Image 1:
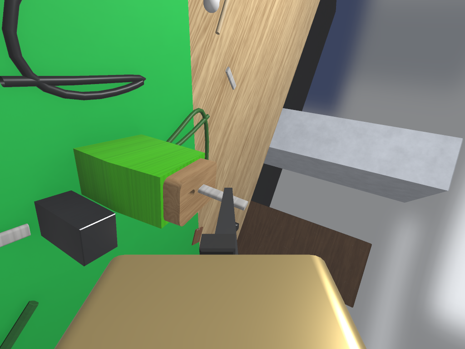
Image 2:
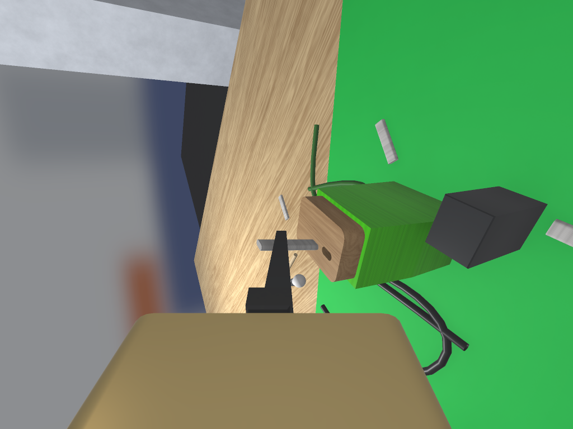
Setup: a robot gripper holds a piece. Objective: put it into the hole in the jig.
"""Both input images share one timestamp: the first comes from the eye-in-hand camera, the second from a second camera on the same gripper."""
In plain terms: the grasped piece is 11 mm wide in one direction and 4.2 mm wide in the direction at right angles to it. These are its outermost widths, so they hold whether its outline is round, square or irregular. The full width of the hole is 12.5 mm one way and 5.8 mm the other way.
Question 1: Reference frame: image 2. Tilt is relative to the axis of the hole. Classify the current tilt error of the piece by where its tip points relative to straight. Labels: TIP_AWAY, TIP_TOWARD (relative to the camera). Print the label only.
TIP_AWAY
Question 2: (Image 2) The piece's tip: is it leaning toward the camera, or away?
away
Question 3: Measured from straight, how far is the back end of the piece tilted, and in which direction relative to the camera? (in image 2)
3°, toward the camera
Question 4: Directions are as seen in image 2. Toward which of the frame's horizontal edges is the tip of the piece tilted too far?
Toward the bottom edge
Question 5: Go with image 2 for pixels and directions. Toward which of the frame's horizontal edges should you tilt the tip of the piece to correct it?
Toward the top edge
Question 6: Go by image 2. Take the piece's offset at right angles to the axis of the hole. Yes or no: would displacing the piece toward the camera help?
Yes
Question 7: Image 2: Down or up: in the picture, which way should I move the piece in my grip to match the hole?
down
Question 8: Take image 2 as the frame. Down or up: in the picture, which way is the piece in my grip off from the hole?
up
